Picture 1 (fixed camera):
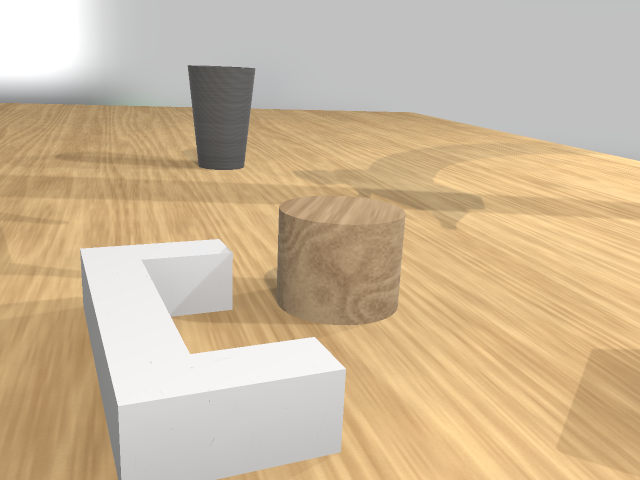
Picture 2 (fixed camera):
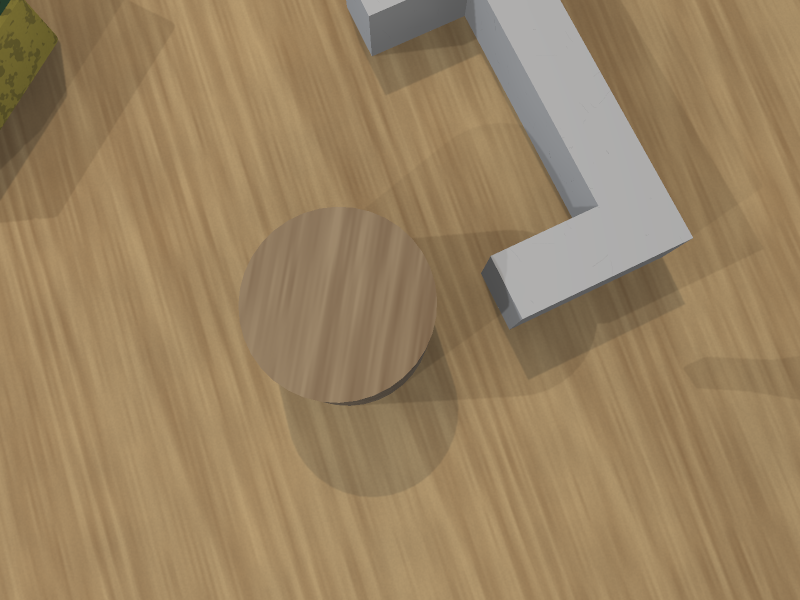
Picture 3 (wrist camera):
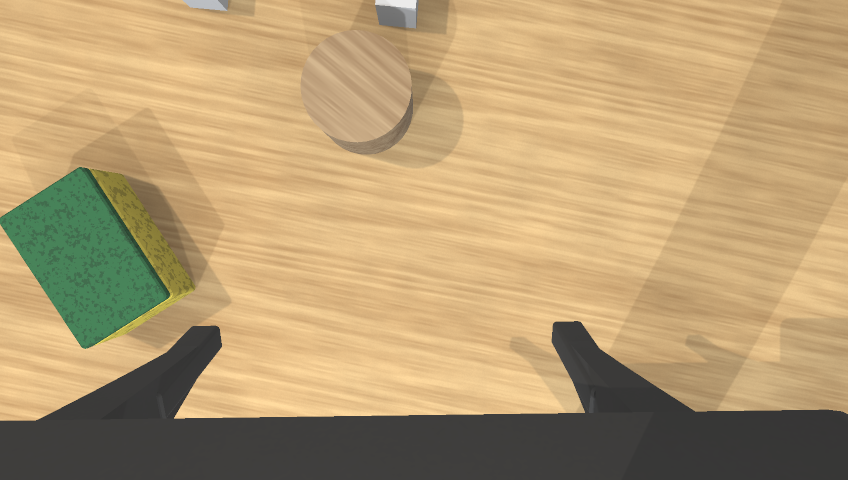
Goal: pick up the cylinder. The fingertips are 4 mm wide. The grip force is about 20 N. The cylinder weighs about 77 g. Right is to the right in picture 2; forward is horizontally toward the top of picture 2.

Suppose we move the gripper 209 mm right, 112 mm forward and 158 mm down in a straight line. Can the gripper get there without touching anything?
No.
